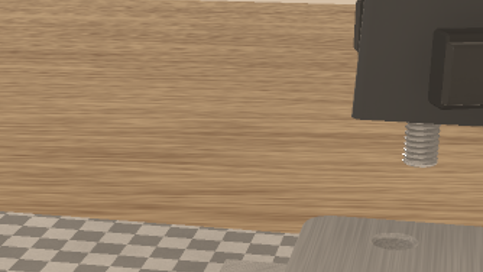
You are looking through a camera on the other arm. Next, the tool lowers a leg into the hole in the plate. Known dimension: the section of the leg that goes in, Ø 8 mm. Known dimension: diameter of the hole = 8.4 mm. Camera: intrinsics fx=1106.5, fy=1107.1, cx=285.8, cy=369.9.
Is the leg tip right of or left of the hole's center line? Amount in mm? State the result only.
4.2 mm right

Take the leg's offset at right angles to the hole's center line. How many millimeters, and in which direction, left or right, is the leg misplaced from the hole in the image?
4.2 mm, right

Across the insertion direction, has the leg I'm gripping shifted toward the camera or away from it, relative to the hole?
It has shifted away from the camera.

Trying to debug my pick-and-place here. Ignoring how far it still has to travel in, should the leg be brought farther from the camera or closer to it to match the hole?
Closer

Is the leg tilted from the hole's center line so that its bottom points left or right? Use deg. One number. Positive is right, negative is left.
0
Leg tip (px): [420, 162]
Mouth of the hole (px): [394, 241]
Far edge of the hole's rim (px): [394, 234]
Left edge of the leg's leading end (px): [403, 161]
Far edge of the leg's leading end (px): [420, 157]
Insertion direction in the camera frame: [-0.03, 0.89, 0.45]
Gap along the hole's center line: 7.5 mm
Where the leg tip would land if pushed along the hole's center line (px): [417, 194]
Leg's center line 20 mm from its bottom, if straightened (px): [427, 72]
